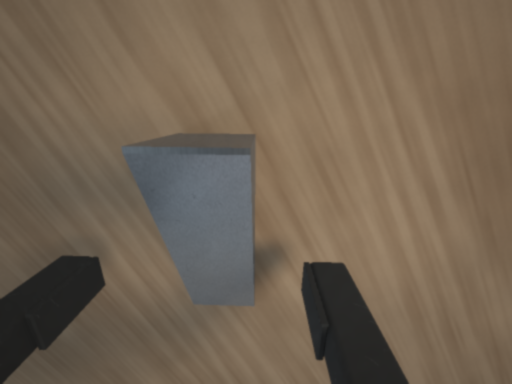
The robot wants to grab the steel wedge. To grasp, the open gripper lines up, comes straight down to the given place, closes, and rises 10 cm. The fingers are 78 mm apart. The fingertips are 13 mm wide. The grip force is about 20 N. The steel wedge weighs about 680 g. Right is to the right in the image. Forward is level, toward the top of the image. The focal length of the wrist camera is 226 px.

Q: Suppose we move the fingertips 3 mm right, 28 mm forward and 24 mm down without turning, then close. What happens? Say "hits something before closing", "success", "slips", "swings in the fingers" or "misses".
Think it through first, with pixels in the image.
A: Open fingertips: [132, 185] and [304, 187]
Their height above the table: 11 mm
Way in: clear.
The fingers overlap it by 28 mm from their tips.
Width at the pads: 36 mm
Once gripped, the pads press on it head-on.
Weight: about 680 g
Center of mass: [213, 216], 13 mm horizontally from the middle of where it's gripped
The pads can hold that.
Answer: success
